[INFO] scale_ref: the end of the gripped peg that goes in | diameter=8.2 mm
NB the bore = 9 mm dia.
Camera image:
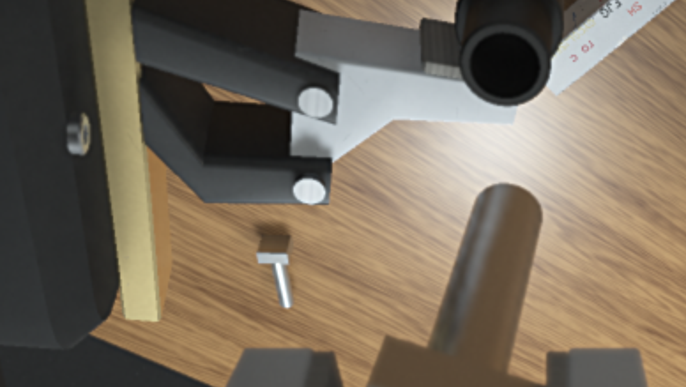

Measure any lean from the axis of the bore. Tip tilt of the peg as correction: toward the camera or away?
As correction, the tip should be tilted 3° toward the camera.

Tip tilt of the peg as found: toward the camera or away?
As found, the tip is tilted 3° away from the camera.

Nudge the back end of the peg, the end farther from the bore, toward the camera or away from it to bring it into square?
Away from it

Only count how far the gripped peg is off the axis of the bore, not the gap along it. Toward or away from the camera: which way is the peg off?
Away from the camera

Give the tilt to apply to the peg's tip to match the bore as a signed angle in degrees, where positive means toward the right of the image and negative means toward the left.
-6°

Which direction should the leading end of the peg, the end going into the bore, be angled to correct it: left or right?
left

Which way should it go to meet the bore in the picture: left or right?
Left
